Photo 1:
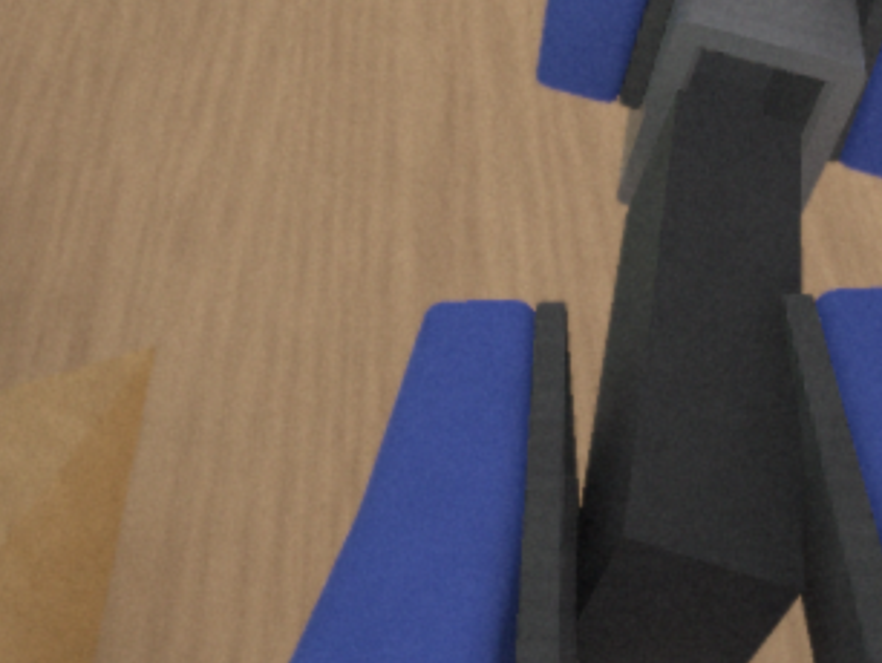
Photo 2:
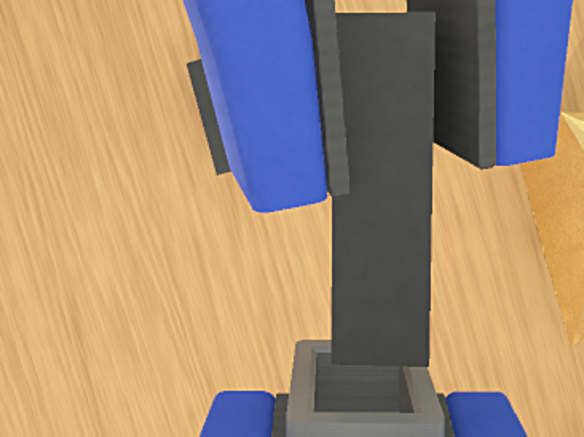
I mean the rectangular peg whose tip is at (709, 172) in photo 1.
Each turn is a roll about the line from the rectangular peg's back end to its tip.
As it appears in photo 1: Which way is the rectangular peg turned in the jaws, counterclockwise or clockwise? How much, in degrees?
clockwise, 17°
